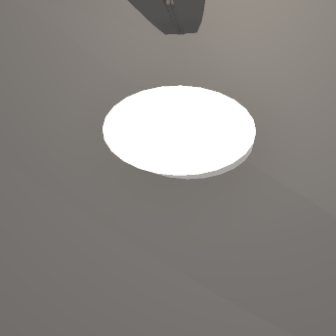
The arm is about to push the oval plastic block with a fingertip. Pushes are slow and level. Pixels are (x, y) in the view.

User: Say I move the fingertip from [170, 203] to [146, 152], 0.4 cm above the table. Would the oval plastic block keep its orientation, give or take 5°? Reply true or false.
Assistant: false

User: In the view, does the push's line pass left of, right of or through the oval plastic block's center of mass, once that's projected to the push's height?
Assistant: Left of it

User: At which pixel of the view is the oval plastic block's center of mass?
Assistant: [184, 135]

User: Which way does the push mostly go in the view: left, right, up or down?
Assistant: up
